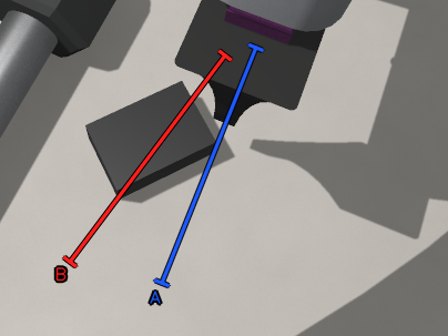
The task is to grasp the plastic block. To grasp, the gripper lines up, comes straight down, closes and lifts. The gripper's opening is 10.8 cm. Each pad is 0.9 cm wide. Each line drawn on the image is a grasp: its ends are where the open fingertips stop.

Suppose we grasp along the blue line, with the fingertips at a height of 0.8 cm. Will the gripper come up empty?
Yes
